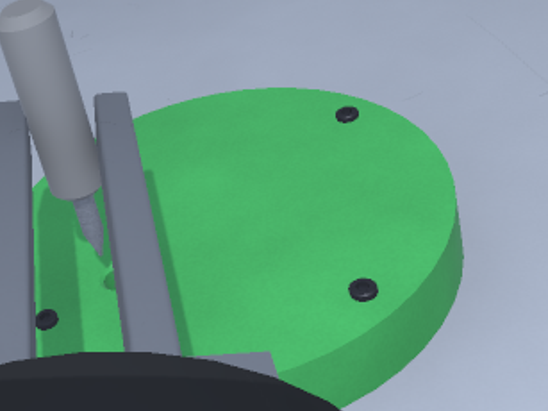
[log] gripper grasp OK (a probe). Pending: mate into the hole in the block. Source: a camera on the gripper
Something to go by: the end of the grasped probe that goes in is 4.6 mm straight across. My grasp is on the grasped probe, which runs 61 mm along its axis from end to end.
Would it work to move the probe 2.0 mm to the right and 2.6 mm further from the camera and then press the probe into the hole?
No. Swing the probe's rear end 2.7° to the left, pivoting on its tip. Then make that move, and guide it straight in.
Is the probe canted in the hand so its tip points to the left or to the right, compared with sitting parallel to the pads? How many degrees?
Right, 11.6°
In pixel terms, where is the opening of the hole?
(118, 275)
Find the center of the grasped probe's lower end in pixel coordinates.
(101, 255)
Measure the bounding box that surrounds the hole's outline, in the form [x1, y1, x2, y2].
[102, 264, 135, 287]
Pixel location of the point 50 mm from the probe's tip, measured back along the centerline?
(37, 57)
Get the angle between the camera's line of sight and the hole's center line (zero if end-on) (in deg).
51.3°
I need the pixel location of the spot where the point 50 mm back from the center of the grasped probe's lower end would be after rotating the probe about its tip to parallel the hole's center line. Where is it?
(26, 62)
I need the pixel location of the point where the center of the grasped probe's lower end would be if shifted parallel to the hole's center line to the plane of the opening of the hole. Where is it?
(113, 285)
